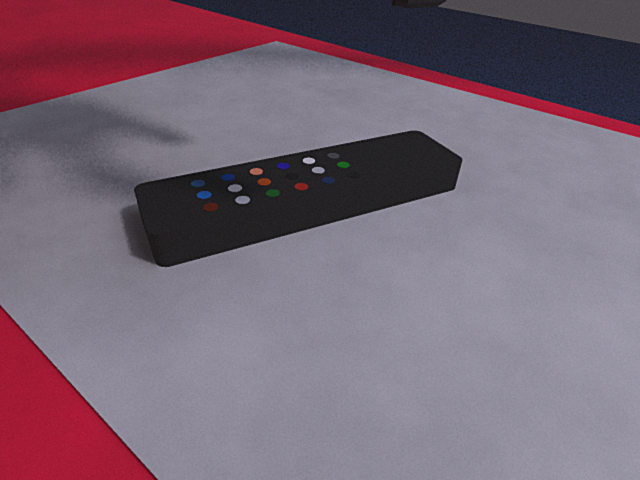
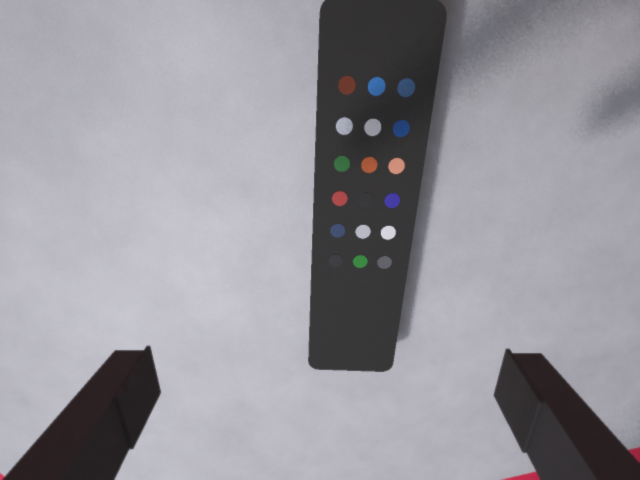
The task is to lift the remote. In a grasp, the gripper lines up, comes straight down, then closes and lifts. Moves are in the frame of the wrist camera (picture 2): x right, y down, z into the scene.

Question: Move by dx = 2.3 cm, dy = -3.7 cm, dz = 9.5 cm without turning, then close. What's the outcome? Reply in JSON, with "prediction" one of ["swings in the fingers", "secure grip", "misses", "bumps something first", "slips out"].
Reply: {"prediction": "secure grip"}

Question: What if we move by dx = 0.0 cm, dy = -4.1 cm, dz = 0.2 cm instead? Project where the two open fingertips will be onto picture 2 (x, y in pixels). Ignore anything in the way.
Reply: (159, 207) and (495, 209)

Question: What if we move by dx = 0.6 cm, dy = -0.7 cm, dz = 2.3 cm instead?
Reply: (206, 321) and (484, 323)

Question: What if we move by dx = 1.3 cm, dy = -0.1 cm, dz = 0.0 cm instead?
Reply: (208, 363) and (551, 366)

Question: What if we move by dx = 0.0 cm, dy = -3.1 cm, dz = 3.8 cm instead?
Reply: (202, 244) and (448, 246)
